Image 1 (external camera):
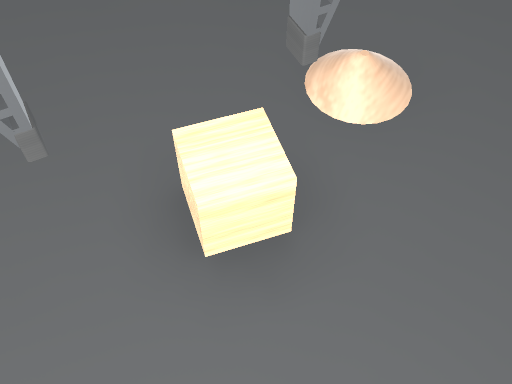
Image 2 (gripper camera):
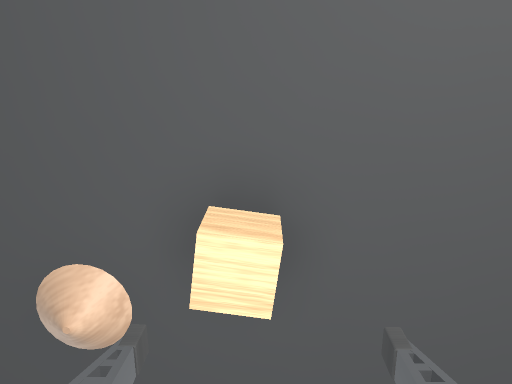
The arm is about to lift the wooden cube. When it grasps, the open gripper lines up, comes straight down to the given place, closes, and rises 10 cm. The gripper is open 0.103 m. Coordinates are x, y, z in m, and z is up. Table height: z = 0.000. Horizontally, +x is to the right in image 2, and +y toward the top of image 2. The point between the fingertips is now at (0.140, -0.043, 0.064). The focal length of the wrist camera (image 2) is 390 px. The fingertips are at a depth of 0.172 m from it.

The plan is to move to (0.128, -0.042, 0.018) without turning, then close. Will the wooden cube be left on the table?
No

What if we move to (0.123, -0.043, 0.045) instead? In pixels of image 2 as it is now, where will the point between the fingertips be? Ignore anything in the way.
(228, 314)

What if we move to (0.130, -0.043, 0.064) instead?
(240, 338)

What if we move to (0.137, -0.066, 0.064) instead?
(257, 382)

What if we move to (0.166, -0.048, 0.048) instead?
(316, 327)
